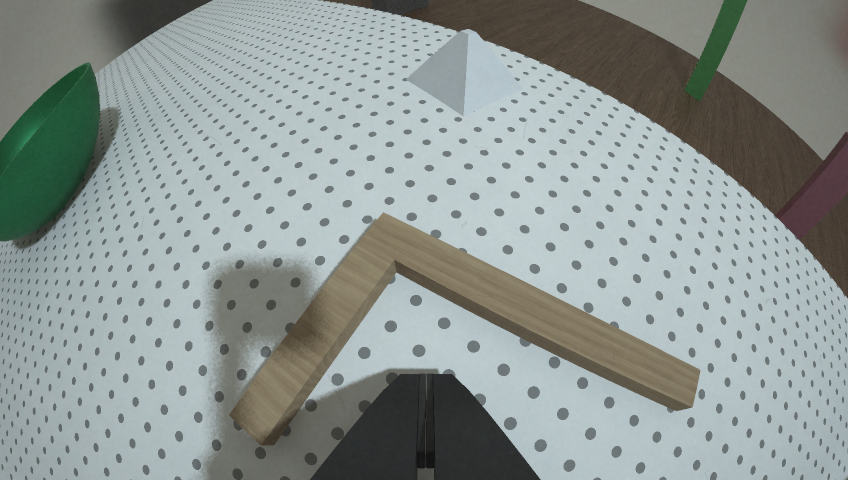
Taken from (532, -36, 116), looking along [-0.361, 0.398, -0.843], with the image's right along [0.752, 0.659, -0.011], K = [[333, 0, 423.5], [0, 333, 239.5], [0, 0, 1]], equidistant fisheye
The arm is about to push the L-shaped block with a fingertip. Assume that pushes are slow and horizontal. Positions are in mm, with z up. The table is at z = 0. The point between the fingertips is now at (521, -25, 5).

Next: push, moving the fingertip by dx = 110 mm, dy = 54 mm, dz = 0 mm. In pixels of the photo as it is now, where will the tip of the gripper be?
(715, 418)

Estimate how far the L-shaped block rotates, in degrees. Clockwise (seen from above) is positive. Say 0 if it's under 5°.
0

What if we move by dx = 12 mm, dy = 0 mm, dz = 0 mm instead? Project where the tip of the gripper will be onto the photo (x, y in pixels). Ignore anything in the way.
(454, 405)

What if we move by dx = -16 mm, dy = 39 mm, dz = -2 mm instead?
(461, 277)

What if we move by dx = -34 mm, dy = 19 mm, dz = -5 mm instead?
(390, 287)

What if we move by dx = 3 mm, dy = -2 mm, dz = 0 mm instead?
(429, 393)
